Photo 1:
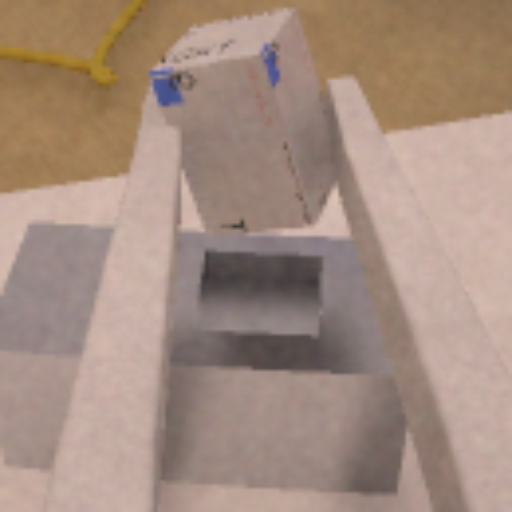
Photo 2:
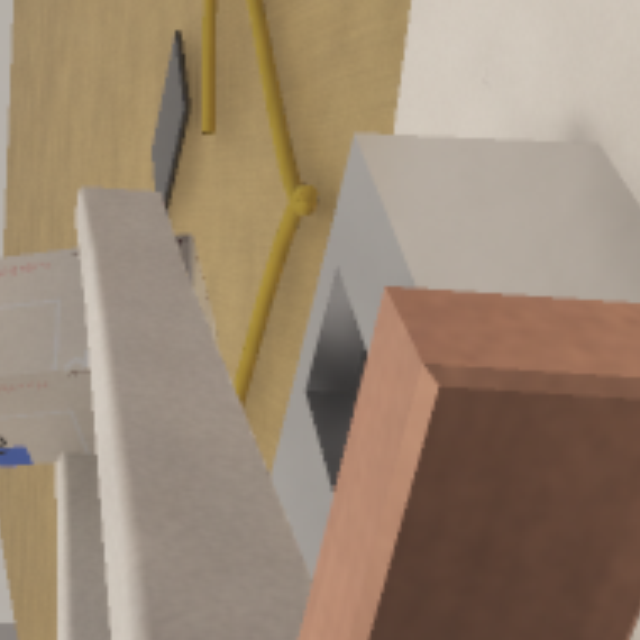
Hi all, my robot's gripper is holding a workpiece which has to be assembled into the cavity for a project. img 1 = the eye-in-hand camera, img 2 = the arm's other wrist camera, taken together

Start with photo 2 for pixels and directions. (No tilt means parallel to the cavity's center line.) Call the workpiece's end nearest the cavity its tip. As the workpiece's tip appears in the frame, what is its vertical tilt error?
Tip tilted up

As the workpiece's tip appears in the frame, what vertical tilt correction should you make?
Tip tilted down

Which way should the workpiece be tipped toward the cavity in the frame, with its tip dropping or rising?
dropping

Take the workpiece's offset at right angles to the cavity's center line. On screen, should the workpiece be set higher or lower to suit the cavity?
lower

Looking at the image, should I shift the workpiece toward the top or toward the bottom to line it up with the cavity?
Shift it toward the bottom of the image.

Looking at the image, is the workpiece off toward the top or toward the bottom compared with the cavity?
It's off toward the top of the image.

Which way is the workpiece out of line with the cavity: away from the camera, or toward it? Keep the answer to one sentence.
It is out of line away from the camera.

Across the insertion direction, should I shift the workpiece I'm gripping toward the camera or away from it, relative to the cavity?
I should shift it toward the camera.

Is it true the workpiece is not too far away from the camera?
No

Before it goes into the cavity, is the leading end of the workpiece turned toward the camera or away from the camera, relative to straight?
toward
